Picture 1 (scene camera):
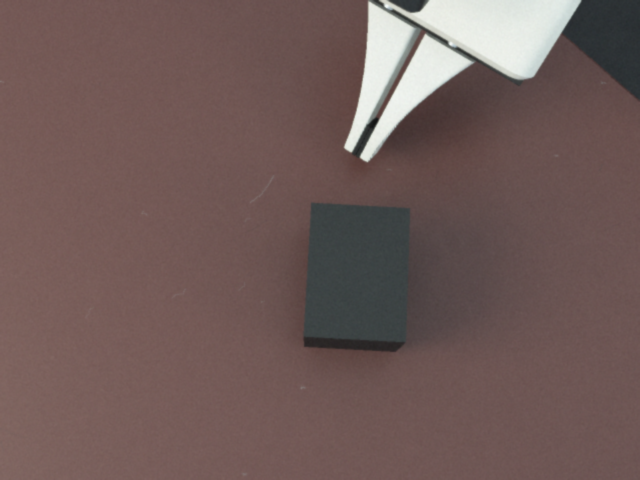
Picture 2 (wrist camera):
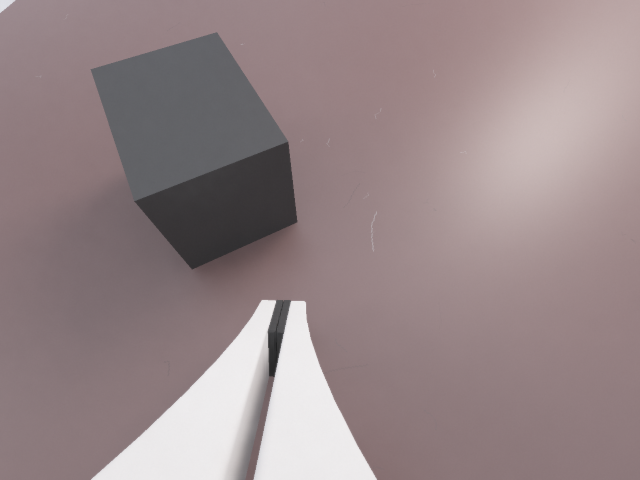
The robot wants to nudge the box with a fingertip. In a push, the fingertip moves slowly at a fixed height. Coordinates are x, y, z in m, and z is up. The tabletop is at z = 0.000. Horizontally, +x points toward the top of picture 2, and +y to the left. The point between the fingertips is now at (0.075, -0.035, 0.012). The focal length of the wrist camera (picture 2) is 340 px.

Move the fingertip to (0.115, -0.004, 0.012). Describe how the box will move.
It slides, and turns clockwise by about 15° (seen from above).
